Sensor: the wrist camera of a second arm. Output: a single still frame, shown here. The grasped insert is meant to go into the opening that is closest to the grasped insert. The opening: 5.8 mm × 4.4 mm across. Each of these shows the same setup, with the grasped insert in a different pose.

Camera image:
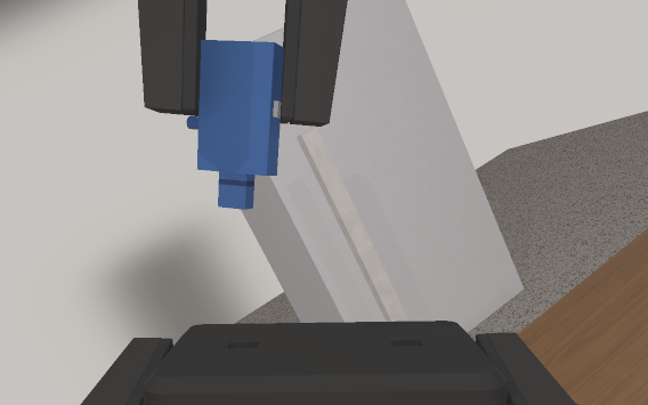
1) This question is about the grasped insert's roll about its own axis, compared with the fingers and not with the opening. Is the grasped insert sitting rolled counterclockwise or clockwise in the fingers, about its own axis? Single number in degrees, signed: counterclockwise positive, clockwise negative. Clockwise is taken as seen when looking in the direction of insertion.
-21.2

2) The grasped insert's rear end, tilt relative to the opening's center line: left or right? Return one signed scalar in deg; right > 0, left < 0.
5.4

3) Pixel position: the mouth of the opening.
(243, 344)

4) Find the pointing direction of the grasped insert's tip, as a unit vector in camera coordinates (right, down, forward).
[-0.08, 0.96, 0.25]

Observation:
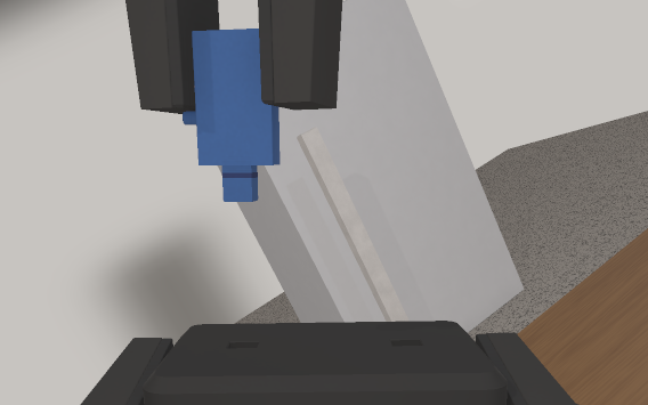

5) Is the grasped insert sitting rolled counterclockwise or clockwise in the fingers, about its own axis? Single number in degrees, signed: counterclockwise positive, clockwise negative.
6.7

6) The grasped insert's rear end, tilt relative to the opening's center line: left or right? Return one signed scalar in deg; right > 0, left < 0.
0.7

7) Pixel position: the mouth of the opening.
(243, 344)

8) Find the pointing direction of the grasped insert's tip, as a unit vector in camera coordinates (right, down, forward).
[0.00, 0.97, 0.25]

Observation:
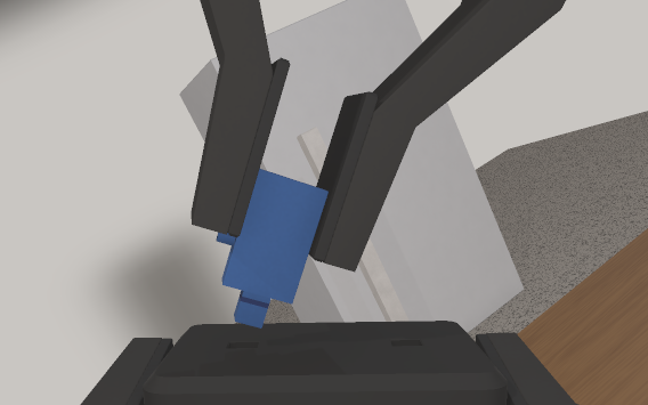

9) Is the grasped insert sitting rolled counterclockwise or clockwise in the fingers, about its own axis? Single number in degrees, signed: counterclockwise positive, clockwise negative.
-1.9

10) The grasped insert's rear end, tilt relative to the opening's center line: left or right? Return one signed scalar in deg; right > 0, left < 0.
18.9

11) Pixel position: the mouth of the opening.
(243, 344)

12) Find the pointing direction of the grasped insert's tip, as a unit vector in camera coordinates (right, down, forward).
[-0.31, 0.93, 0.22]

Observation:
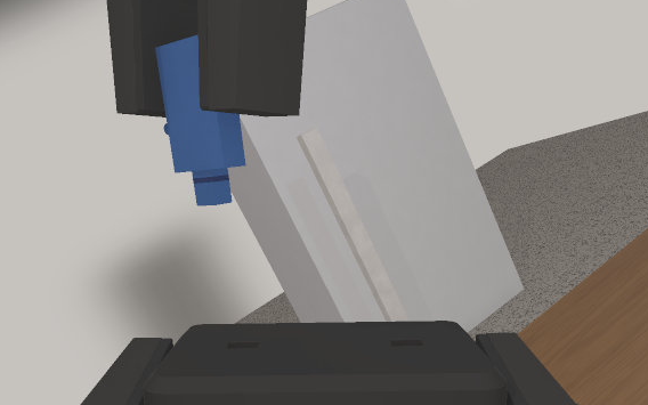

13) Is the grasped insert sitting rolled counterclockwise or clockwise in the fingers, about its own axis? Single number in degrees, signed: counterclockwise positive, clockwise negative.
0.2

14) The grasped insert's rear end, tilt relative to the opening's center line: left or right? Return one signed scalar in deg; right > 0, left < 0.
-4.8

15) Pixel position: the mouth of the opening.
(243, 344)

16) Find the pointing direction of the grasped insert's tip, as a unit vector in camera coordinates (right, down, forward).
[0.10, 0.96, 0.25]

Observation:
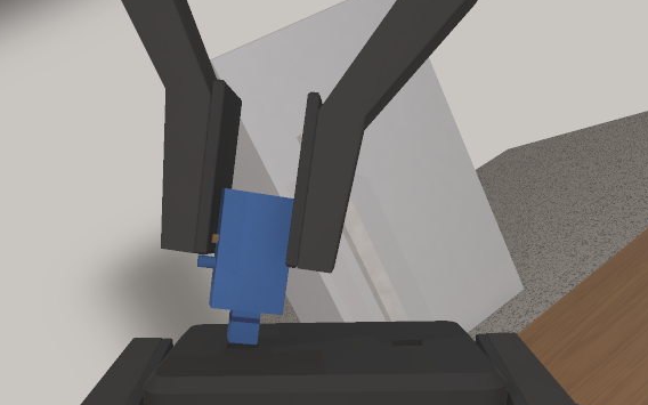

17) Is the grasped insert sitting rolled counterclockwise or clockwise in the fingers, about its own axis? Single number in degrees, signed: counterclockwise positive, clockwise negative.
18.1

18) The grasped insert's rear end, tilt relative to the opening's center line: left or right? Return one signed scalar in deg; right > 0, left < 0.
9.6

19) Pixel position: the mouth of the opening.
(243, 344)

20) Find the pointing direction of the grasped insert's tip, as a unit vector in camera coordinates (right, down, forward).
[-0.14, 0.98, 0.15]

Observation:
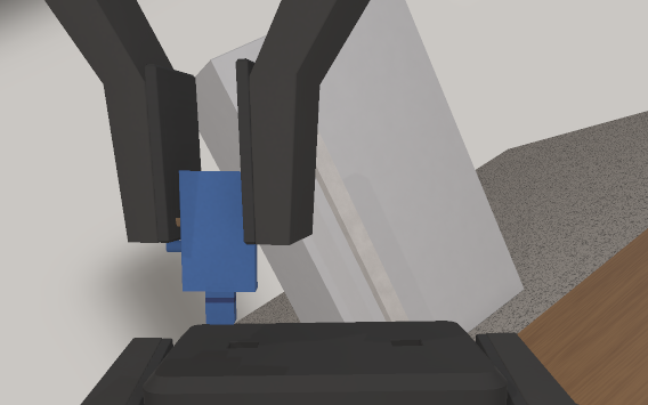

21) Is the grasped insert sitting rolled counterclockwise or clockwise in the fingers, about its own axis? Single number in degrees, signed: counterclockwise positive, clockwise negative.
15.1

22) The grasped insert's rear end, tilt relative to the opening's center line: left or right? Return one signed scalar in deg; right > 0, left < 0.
2.1

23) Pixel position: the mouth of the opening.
(243, 344)

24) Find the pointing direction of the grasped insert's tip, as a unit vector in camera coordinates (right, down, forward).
[-0.01, 0.98, 0.19]

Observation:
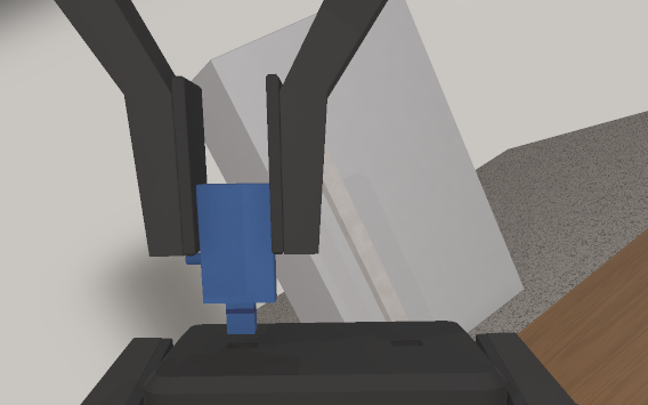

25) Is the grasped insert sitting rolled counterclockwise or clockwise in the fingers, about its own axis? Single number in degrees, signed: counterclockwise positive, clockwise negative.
0.0

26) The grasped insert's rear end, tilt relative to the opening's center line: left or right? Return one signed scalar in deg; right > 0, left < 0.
0.0

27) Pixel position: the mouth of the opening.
(243, 344)

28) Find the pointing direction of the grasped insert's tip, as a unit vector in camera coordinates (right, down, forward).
[0.02, 0.97, 0.25]

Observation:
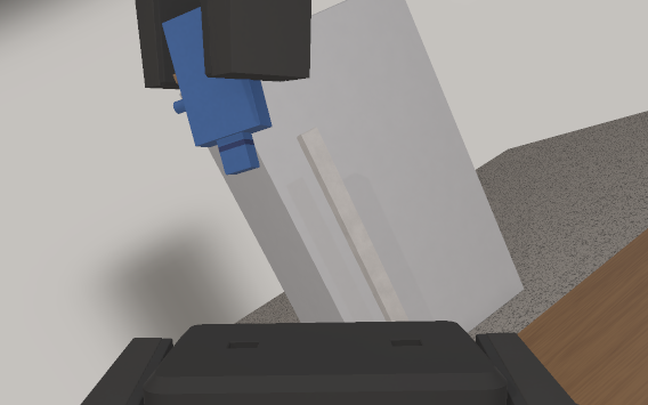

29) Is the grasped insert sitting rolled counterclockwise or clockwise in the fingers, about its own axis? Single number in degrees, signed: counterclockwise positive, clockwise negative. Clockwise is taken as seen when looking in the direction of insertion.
31.7

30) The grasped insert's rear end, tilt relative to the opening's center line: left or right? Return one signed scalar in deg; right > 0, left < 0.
-12.4

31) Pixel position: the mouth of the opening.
(243, 344)

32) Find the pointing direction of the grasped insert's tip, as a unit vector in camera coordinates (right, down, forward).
[0.25, 0.96, 0.14]
